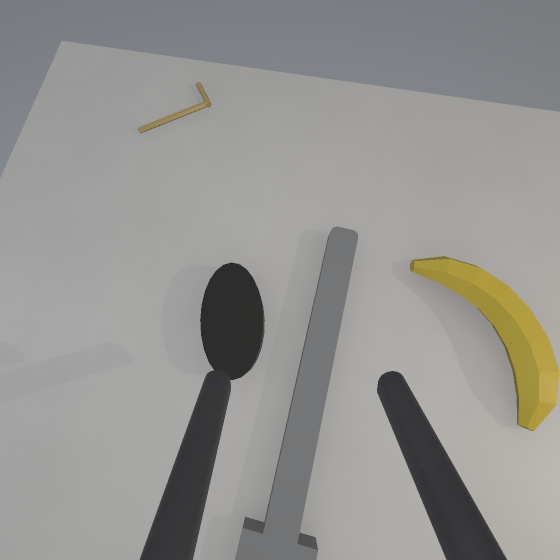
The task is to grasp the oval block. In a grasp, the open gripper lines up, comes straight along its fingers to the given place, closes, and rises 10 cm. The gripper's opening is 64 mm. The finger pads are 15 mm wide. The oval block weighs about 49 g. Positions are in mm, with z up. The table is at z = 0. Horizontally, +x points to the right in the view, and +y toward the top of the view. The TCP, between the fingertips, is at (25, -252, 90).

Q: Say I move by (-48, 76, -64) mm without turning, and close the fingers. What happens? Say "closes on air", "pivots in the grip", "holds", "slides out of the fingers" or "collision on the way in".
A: closes on air

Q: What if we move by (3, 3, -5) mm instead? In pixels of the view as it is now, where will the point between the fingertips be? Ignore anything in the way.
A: (310, 375)

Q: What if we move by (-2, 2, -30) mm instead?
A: (296, 374)

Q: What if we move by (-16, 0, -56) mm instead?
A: (271, 373)

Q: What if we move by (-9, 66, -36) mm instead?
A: (283, 262)

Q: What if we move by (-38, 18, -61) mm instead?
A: (239, 344)

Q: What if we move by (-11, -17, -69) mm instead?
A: (279, 399)

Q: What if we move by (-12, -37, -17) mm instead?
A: (277, 463)

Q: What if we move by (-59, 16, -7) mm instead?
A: (178, 346)
